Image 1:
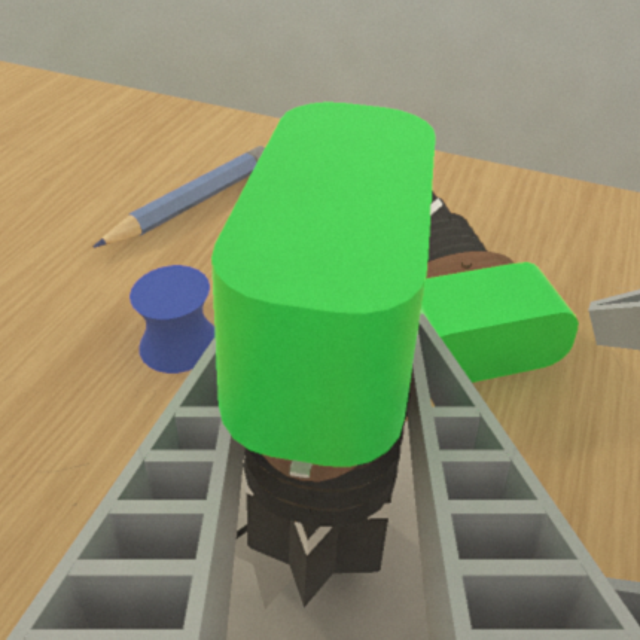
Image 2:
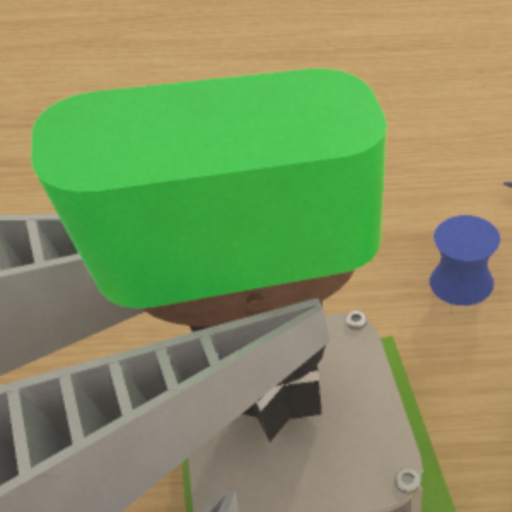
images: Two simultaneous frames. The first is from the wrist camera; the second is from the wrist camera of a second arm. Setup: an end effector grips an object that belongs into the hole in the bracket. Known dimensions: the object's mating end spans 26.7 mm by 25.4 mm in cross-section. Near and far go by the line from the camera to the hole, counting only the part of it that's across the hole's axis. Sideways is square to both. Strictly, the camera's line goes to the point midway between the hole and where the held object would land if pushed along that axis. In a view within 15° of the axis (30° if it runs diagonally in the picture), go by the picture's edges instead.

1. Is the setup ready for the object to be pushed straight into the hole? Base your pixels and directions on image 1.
No. Swing the object's back end 3° left and 3° to the near side, pivoting on its leading end. Shift the object 7 mm left and 3 mm to the far side. Then guide it straight in.
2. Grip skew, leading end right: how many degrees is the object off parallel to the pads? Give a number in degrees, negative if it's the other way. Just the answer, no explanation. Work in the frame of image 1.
-3
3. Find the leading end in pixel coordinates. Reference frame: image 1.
[316, 541]
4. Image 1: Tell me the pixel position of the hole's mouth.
[282, 538]
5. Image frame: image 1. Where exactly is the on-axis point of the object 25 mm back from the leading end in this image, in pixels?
[322, 461]
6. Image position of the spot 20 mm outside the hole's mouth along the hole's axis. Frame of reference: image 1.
[278, 481]
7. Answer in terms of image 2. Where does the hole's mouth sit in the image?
[277, 384]
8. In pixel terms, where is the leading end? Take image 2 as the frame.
[276, 400]
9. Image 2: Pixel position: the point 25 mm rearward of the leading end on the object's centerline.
[264, 347]
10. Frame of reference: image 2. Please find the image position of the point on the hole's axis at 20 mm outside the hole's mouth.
[263, 342]
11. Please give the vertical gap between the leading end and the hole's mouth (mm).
3
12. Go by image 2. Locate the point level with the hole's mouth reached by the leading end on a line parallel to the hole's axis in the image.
[278, 405]
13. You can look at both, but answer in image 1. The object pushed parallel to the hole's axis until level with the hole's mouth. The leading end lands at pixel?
[316, 548]
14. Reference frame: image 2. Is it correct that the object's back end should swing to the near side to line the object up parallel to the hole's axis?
no
